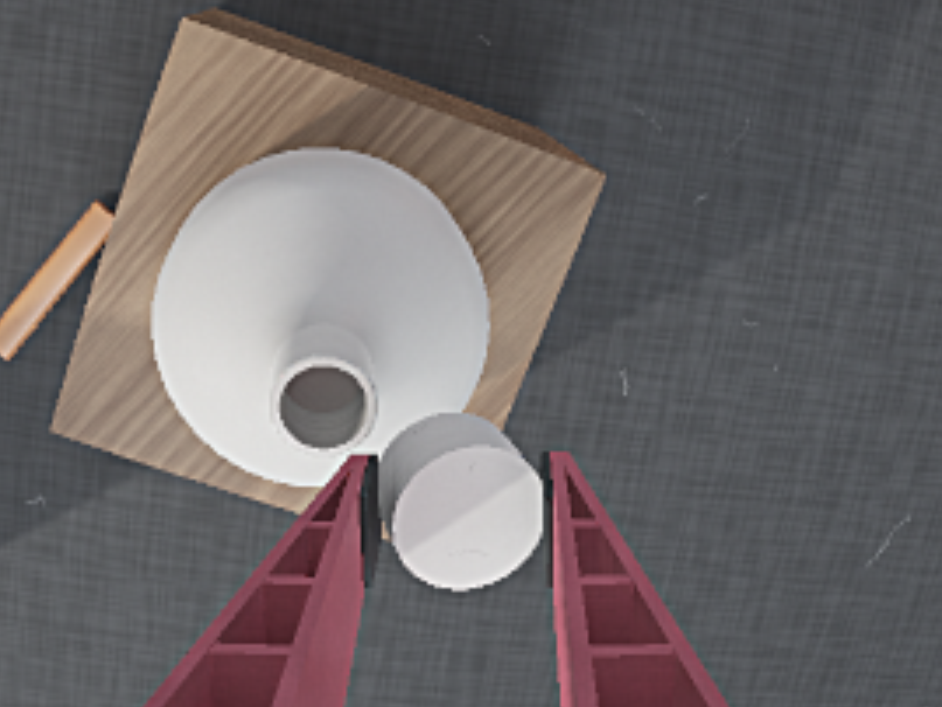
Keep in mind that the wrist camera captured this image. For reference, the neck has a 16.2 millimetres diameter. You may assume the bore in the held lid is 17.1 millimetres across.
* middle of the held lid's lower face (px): (445, 480)
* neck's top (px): (323, 407)
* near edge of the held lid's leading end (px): (436, 413)
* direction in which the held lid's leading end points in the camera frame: [-0.30, -0.24, 0.92]
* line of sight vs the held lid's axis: 29.6 degrees
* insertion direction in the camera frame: [-0.15, -0.23, 0.96]
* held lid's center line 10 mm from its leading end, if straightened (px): (453, 510)

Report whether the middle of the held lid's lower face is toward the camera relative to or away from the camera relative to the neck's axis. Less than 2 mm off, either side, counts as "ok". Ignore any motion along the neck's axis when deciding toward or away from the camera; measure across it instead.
away

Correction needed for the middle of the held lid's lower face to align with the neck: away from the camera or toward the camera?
toward

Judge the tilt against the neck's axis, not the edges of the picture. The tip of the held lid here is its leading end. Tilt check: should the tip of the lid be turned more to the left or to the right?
right

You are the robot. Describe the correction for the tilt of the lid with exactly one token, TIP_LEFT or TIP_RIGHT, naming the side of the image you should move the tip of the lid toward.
TIP_RIGHT

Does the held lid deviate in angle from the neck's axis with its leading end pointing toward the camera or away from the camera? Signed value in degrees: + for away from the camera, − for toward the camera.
-2.5

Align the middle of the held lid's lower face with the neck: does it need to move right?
no

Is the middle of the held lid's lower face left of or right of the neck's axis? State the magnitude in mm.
15.8 mm right
